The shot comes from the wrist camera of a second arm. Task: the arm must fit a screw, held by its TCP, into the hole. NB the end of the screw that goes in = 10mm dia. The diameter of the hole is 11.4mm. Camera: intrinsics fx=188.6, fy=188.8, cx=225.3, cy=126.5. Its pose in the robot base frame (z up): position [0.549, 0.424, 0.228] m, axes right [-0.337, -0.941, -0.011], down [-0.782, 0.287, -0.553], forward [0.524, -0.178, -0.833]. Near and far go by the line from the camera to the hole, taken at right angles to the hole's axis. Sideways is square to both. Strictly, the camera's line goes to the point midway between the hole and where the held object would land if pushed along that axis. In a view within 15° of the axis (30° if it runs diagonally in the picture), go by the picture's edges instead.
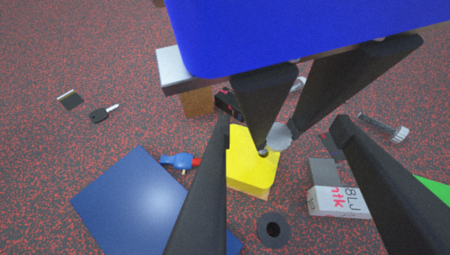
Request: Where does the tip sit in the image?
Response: (261, 149)
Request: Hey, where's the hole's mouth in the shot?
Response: (263, 152)
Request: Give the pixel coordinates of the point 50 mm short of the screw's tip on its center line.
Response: (275, 137)
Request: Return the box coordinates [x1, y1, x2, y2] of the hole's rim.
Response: [258, 148, 268, 157]
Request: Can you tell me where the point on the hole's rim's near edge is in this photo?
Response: (261, 157)
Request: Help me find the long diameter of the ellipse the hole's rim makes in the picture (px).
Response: 11 px
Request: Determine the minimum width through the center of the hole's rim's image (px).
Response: 10 px
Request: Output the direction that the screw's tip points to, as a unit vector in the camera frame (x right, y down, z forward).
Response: [-0.04, 0.32, 0.95]
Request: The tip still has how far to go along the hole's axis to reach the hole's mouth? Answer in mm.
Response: Hard to tell at this size: roughly 0 to 12 mm. A closer look would help.
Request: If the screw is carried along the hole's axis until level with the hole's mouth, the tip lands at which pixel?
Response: (261, 150)
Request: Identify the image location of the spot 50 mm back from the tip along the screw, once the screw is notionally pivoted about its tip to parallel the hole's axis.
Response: (269, 127)
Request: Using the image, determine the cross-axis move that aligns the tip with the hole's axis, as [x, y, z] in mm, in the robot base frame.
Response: [-3.2, -0.8, -0.2]
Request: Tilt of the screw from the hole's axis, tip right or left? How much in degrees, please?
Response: Left, 8.5°
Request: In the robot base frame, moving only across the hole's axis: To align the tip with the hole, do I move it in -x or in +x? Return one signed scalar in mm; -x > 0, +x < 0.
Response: +3.2
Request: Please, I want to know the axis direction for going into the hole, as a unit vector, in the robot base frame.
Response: [0.07, -0.05, -1.00]
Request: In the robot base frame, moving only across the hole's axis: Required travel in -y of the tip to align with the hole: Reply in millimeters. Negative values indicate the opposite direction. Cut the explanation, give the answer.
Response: +0.8
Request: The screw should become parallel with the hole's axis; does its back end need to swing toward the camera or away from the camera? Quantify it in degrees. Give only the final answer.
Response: Away, 7.8°
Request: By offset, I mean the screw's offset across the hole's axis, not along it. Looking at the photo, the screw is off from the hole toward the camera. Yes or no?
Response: No
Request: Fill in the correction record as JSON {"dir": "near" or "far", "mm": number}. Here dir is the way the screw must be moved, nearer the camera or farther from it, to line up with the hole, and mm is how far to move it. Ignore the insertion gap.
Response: {"dir": "near", "mm": 1.8}
